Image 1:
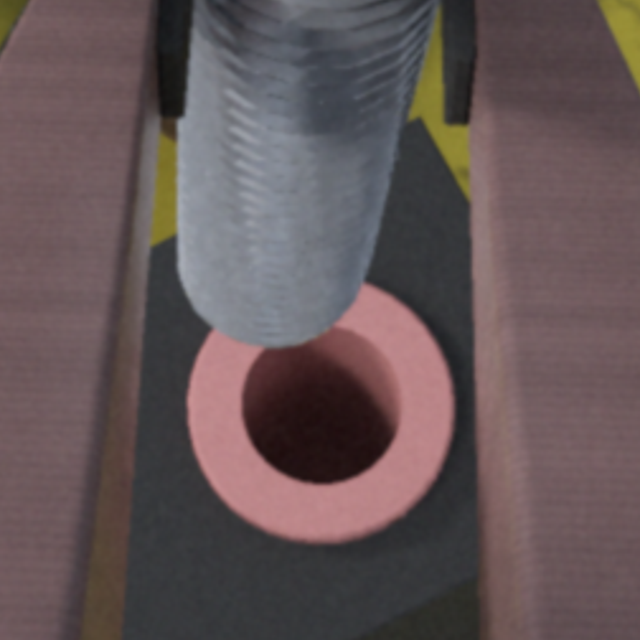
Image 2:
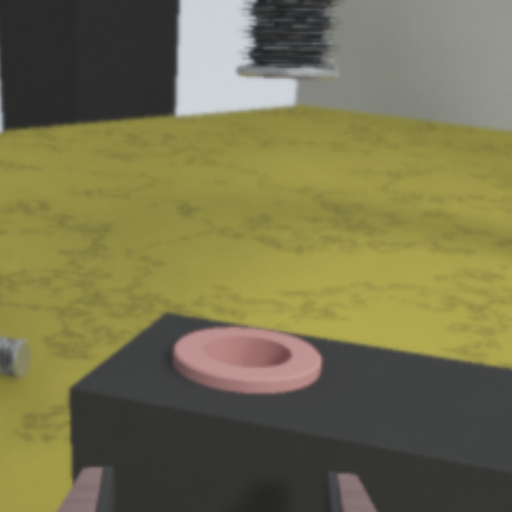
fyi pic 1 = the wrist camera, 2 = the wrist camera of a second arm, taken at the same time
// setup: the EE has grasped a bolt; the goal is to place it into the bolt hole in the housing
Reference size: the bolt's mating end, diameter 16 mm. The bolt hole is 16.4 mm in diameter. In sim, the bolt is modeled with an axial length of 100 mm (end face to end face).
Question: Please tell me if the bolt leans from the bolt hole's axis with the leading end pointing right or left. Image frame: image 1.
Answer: Left
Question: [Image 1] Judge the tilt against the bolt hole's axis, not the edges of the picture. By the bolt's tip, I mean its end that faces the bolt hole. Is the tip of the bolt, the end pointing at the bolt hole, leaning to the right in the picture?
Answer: No
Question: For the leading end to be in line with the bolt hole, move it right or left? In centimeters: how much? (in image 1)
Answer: Right, 0.5 cm
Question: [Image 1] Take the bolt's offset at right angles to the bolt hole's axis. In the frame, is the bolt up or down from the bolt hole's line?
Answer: It's up from the line in the frame.
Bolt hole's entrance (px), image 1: (321, 403)
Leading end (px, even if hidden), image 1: (271, 258)
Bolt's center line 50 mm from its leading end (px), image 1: (303, 28)
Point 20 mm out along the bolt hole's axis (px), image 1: (324, 354)
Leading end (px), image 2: (286, 77)
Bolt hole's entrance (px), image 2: (247, 351)
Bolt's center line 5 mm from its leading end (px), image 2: (289, 39)
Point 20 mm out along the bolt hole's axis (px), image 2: (257, 238)
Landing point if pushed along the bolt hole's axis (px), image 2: (259, 360)
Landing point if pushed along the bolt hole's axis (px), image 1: (275, 385)
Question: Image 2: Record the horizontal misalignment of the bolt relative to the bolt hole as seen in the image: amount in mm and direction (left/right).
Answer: 2 mm right
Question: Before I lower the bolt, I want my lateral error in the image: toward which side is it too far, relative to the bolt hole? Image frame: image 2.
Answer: The right.
